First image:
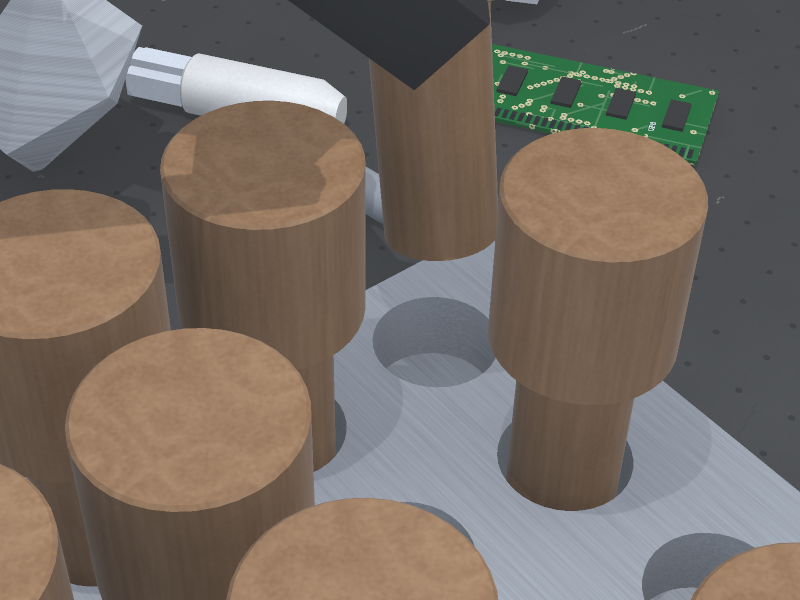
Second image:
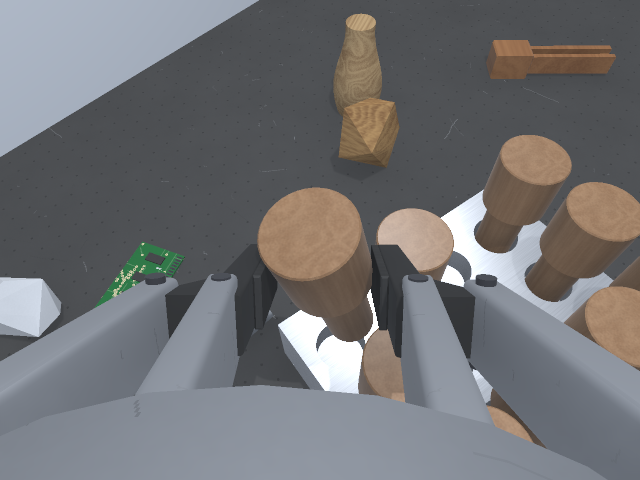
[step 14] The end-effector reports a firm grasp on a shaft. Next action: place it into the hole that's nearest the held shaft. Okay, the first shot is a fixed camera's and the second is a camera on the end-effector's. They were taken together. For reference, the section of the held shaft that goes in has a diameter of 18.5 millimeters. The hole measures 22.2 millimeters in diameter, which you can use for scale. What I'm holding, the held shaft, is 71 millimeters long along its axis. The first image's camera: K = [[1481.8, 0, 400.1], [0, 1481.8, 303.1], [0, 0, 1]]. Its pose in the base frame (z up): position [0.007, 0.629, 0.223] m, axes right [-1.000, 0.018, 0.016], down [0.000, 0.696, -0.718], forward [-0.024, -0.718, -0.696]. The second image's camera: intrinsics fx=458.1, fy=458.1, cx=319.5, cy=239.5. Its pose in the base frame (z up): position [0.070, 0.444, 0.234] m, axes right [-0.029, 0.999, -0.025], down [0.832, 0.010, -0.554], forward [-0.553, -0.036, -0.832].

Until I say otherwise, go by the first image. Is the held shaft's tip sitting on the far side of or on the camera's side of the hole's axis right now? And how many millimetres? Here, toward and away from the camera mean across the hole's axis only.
Camera's side, 3.4 mm
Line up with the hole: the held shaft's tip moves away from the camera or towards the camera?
Away
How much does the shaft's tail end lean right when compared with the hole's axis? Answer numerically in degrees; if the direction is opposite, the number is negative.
-5
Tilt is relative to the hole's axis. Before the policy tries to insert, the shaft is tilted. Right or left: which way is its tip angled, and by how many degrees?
Right, 5 degrees
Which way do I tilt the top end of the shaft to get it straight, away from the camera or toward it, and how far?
Toward the camera, 11 degrees
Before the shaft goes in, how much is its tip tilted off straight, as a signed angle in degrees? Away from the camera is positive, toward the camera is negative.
-11°
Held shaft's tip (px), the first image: [441, 230]
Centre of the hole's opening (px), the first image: [435, 340]
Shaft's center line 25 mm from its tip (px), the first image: [432, 88]
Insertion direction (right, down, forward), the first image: [-0.02, 0.72, 0.70]
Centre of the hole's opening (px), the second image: [340, 345]
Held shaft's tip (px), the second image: [350, 319]
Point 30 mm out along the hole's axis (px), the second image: [341, 317]
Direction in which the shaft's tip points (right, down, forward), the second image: [0.21, 0.48, 0.85]
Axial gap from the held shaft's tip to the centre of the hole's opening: 28.7 mm
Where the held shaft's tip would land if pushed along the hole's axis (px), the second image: [348, 345]
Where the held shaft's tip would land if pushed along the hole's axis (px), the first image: [435, 354]
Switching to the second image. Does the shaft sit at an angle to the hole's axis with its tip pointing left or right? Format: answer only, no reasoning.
Right
